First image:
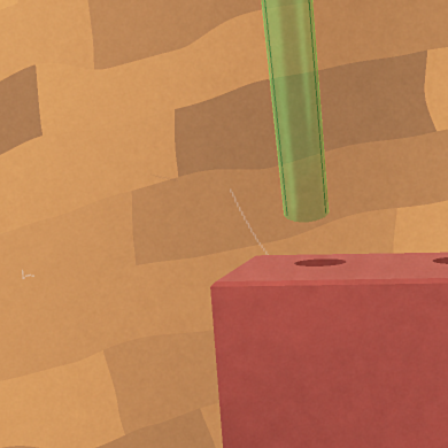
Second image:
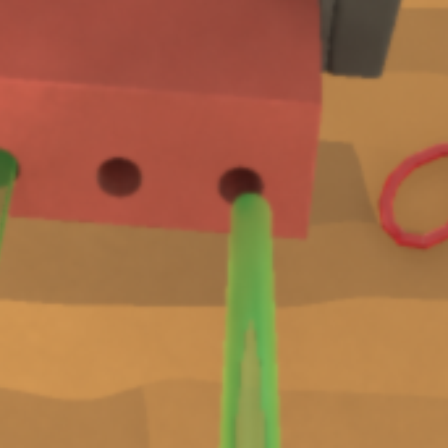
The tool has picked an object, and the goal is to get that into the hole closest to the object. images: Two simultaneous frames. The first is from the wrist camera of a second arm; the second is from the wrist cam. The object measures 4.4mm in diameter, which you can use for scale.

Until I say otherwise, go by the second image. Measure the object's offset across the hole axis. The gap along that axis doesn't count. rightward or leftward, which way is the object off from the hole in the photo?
rightward

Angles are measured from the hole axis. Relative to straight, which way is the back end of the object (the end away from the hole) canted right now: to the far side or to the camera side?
Camera side

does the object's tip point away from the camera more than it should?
yes

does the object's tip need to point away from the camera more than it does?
no
